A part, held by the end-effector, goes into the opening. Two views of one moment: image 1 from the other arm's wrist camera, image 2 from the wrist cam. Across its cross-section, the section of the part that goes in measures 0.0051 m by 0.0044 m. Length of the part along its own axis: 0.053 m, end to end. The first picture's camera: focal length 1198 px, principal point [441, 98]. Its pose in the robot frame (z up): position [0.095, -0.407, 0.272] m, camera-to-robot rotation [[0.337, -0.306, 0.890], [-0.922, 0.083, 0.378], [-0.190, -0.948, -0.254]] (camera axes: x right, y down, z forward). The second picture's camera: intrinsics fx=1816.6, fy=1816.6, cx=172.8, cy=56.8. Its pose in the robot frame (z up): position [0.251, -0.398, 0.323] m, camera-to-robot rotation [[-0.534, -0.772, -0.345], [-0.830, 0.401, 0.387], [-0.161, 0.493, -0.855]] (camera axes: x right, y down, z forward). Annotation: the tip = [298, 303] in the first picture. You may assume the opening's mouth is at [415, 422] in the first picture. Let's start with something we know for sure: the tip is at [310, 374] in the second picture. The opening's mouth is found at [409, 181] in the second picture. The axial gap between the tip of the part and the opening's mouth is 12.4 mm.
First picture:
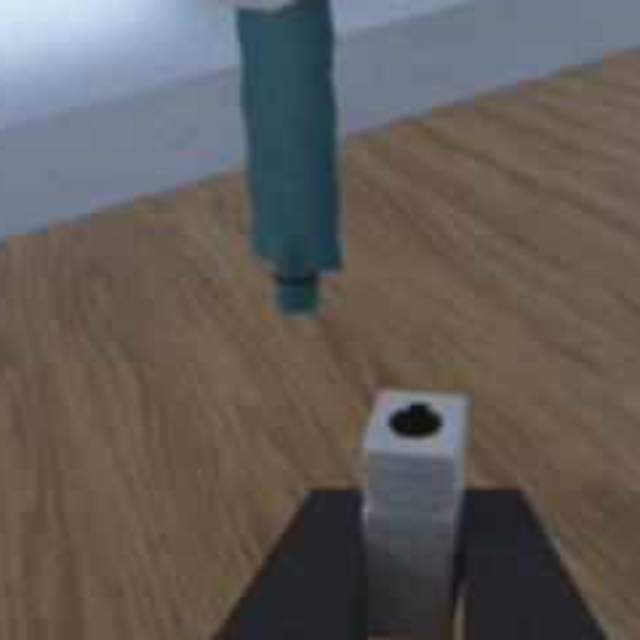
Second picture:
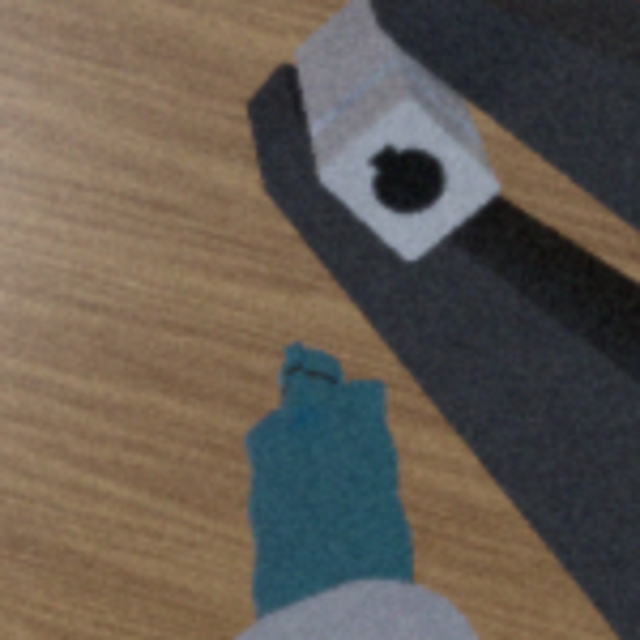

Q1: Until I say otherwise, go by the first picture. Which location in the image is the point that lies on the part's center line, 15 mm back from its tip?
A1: [290, 157]
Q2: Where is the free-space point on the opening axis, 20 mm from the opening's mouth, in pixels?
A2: [415, 239]
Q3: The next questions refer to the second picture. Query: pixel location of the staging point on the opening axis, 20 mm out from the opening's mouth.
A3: [453, 329]
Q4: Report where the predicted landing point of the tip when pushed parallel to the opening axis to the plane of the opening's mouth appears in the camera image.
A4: [295, 280]
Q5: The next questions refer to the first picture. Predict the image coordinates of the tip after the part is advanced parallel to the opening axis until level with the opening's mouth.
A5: [301, 414]
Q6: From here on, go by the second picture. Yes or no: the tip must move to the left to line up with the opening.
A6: No
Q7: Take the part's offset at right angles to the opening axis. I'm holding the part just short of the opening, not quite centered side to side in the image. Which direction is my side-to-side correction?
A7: Rightward.
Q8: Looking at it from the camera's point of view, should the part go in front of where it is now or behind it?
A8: front
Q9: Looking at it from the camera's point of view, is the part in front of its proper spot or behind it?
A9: behind
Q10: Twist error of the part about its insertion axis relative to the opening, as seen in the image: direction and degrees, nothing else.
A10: clockwise 17°
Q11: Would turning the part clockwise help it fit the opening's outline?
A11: No.
